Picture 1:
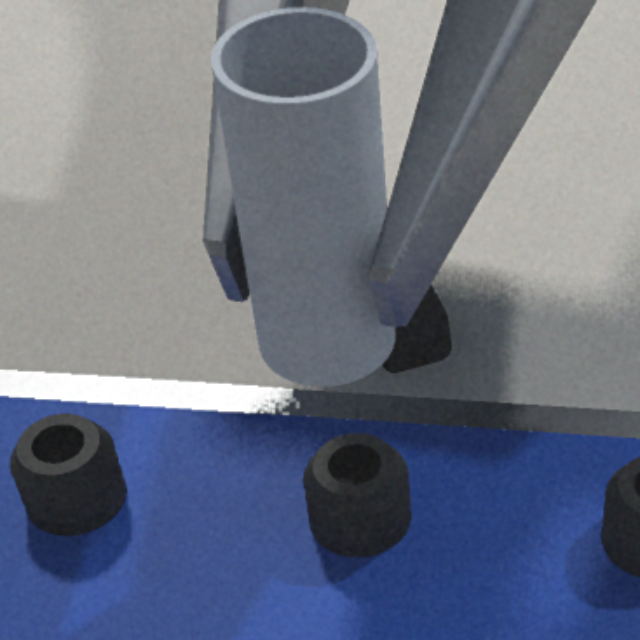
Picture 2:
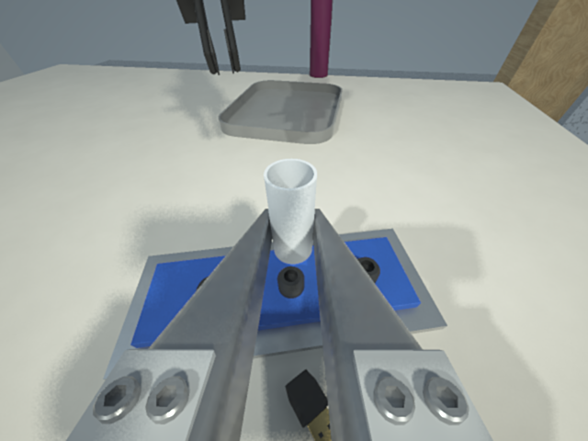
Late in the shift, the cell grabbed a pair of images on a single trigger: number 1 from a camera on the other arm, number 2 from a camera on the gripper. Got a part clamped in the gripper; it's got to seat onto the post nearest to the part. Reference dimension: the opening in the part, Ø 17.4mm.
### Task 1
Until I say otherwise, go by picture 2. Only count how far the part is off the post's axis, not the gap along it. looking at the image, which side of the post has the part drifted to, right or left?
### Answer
right
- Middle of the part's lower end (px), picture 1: [327, 338]
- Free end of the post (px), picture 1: [354, 464]
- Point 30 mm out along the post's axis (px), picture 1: [339, 325]
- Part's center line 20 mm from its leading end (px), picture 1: [314, 229]
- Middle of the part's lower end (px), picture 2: [293, 248]
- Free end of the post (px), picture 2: [290, 275]
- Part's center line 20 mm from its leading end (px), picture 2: [292, 222]
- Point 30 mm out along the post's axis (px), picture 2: [289, 246]
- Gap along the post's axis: 27.5 mm
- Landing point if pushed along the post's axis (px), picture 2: [294, 274]
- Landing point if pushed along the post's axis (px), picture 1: [341, 464]
